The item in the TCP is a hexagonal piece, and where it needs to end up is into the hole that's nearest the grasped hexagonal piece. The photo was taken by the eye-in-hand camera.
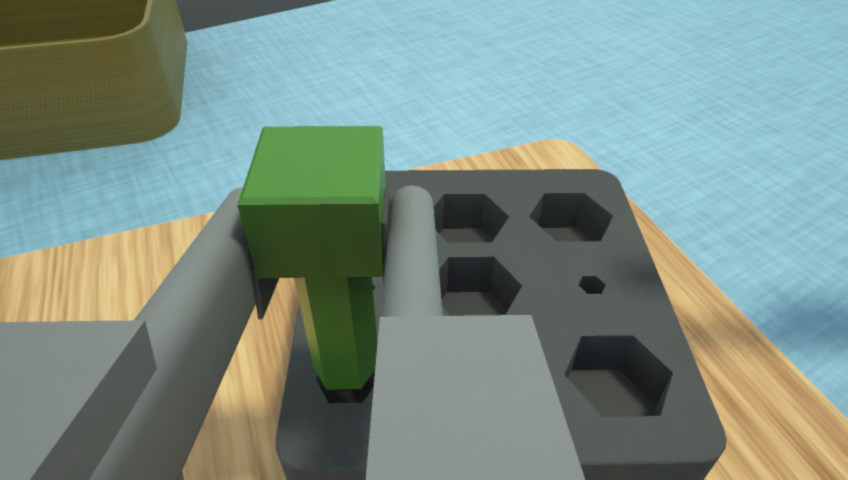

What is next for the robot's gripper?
It's lined up and straight, so guide it straight in.

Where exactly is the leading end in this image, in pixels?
(346, 364)

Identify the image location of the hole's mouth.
(347, 378)

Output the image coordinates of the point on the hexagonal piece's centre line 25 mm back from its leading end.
(337, 307)

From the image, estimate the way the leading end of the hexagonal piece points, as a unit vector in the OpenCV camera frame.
[-0.01, 0.73, 0.69]

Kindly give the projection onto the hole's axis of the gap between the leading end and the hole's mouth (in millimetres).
7 mm

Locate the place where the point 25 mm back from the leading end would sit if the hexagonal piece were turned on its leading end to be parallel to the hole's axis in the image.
(337, 307)

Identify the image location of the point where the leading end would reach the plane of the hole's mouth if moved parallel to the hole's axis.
(348, 378)

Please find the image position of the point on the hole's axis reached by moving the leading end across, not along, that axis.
(345, 364)
